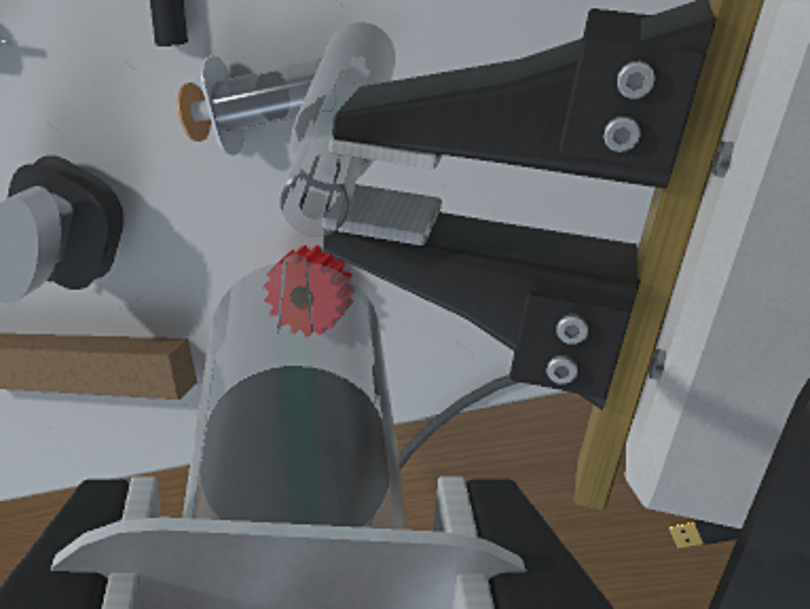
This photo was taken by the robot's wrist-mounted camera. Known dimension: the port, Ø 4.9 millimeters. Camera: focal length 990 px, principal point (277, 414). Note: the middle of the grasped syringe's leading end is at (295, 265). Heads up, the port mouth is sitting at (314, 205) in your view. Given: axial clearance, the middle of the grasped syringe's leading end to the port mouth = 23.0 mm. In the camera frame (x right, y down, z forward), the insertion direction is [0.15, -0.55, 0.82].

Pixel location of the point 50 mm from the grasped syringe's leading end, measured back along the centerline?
(294, 475)
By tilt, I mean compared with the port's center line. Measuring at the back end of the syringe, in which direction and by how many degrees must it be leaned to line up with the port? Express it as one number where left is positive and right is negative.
+7°
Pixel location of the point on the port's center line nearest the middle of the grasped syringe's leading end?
(295, 265)
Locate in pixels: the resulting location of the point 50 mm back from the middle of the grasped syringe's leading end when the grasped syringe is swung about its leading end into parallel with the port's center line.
(229, 473)
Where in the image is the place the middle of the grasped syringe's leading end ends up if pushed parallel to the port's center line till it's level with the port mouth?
(314, 205)
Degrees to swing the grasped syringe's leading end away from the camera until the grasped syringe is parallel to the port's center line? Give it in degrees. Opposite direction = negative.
-2
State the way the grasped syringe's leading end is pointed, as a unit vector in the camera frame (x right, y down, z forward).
[0.02, -0.55, 0.83]
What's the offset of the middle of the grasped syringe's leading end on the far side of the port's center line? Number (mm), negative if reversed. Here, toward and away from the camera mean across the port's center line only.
0
